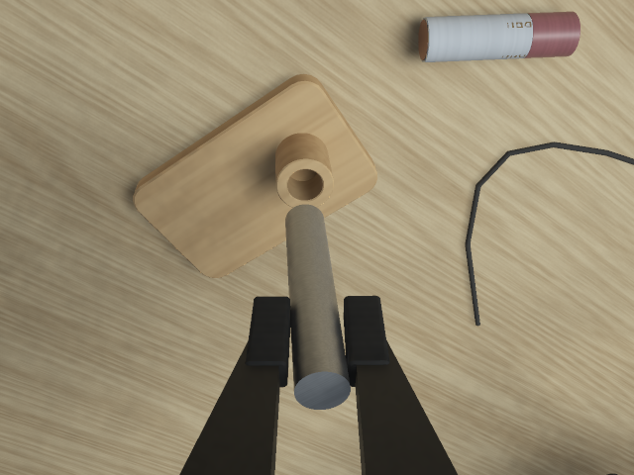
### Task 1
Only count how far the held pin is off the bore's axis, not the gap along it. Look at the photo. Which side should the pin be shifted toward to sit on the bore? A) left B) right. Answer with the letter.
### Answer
B

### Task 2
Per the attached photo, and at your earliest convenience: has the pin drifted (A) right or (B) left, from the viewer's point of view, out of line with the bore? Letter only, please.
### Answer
B

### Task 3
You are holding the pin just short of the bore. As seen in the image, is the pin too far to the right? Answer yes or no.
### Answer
No

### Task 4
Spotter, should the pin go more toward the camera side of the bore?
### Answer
No

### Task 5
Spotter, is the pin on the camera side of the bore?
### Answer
Yes
